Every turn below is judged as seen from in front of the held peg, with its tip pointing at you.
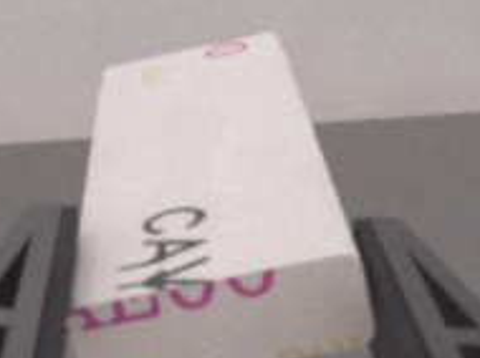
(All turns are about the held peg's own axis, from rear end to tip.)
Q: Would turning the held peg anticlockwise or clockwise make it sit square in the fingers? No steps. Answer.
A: anticlockwise
